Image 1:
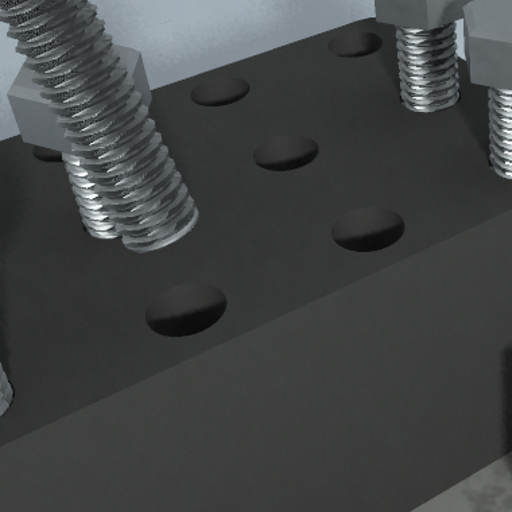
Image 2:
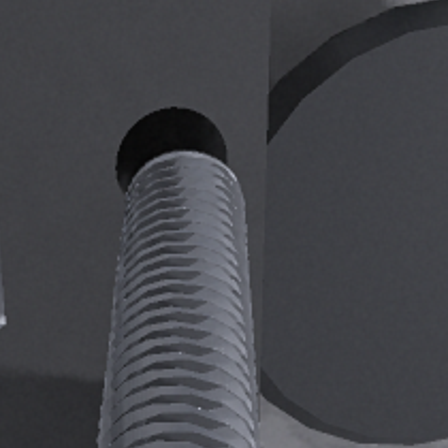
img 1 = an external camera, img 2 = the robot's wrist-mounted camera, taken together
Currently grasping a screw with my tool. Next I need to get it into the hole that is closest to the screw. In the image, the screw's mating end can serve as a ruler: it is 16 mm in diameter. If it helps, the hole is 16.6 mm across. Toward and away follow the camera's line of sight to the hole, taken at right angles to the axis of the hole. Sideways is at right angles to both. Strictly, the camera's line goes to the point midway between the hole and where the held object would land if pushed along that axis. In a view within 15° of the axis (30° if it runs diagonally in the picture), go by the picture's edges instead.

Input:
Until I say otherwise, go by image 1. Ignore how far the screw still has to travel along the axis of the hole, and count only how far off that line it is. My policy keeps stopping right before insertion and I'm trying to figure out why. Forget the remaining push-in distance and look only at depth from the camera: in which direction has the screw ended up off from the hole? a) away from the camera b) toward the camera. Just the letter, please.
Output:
a

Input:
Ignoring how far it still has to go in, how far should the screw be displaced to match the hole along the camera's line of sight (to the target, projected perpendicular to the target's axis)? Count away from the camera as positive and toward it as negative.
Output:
-2 mm

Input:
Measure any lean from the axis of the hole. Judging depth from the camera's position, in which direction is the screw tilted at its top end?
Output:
Away from the camera's position

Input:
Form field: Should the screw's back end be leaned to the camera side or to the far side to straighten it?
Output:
The back end should be leaned 9.6° to the camera side.

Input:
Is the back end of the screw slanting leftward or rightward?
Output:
It slants leftward.

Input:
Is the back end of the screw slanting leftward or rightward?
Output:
It slants leftward.

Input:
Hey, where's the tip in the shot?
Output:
[163, 230]

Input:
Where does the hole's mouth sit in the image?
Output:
[186, 308]

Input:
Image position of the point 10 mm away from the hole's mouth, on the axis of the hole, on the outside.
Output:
[176, 271]

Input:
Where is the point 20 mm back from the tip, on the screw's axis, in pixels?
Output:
[117, 143]

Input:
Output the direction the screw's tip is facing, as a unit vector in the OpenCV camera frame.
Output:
[0.29, 0.81, 0.50]

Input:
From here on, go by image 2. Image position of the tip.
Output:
[184, 203]

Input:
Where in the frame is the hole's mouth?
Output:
[171, 164]

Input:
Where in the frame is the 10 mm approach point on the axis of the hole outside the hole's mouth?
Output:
[185, 183]

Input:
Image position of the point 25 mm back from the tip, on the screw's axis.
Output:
[181, 298]

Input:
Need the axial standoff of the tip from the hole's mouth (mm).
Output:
19

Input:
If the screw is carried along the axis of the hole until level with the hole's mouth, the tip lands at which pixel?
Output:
[158, 164]

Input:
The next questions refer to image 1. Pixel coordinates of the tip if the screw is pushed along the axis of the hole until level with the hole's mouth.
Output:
[183, 303]
